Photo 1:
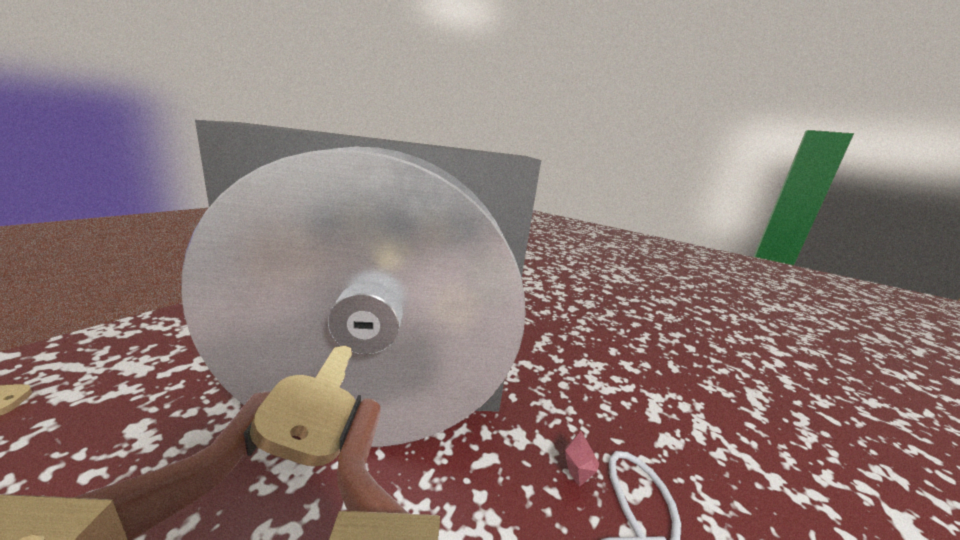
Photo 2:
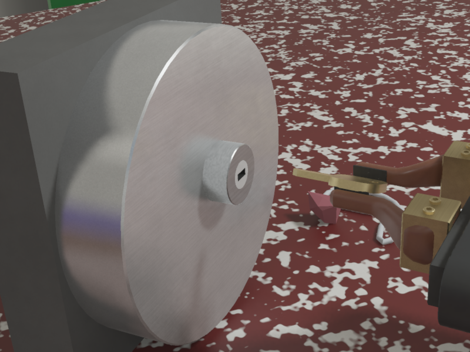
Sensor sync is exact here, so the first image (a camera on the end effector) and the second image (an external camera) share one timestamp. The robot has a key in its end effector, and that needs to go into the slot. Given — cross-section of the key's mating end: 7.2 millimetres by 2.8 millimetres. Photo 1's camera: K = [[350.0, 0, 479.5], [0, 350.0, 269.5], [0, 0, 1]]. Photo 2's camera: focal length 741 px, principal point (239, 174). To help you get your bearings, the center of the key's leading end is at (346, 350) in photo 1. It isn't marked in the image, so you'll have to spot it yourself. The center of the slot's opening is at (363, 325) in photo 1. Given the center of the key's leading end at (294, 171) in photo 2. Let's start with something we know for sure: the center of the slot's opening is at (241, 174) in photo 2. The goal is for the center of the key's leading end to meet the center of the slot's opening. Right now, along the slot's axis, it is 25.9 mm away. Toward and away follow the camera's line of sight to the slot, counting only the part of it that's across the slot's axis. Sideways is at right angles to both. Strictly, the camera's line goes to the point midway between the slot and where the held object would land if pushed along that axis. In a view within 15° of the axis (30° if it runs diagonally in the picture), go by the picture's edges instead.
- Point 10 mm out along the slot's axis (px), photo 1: (357, 338)
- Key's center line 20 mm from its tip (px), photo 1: (323, 391)
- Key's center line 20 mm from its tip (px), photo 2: (336, 179)
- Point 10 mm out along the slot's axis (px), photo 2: (261, 177)
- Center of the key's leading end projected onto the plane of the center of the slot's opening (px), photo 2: (240, 163)
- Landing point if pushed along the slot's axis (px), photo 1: (363, 313)

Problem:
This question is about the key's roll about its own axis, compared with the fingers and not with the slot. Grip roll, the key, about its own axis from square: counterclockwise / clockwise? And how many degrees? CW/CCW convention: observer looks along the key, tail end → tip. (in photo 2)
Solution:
22° clockwise

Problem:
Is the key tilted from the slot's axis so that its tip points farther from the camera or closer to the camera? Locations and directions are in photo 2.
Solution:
Farther

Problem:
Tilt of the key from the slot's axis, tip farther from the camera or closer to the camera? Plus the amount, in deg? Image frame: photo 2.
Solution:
3° farther

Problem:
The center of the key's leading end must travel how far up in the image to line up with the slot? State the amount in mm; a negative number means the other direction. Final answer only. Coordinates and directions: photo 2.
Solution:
-5.0

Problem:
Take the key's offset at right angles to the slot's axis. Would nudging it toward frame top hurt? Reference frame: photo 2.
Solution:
Yes

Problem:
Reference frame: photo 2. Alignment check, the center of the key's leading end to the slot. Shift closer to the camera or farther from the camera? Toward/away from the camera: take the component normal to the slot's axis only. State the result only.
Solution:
Farther

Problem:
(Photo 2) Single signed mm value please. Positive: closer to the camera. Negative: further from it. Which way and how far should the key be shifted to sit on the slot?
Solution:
-2.5

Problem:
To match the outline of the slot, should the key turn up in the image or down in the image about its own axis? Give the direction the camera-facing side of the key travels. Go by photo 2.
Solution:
Down

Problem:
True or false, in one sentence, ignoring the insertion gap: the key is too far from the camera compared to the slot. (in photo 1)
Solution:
False, it is not too far from the camera.
